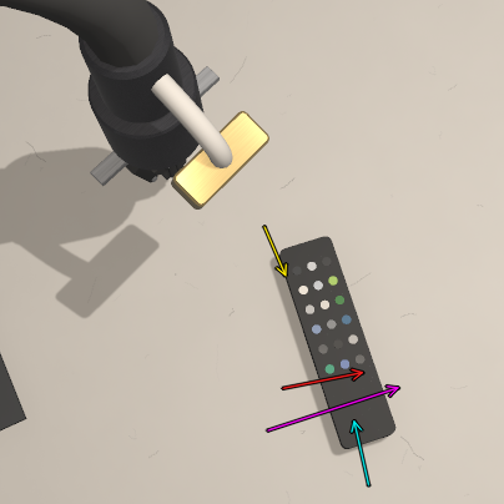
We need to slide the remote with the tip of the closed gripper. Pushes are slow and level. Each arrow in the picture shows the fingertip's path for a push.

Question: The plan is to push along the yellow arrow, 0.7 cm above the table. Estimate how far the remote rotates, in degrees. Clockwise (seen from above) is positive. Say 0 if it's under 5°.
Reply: 0
